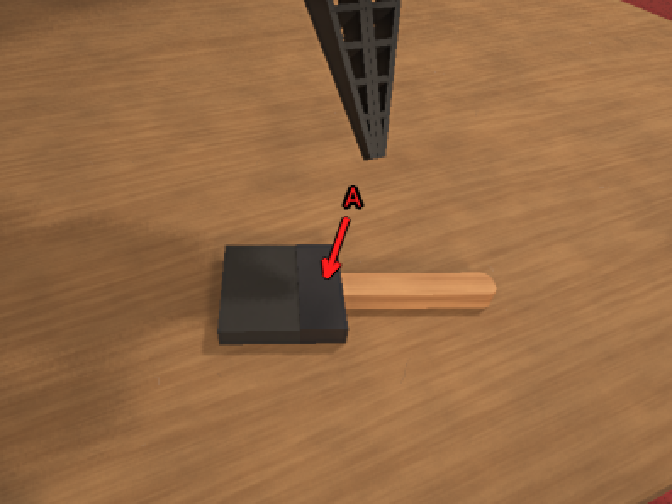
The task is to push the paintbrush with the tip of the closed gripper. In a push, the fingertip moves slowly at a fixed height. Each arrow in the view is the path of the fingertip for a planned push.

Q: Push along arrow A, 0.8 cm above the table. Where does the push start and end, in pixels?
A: From (346, 219) to (326, 275)

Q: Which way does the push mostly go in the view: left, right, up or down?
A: down

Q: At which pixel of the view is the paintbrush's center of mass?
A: (324, 291)

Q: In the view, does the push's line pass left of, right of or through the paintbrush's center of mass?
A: Through it

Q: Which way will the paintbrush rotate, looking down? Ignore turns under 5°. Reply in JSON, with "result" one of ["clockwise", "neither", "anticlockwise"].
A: {"result": "neither"}
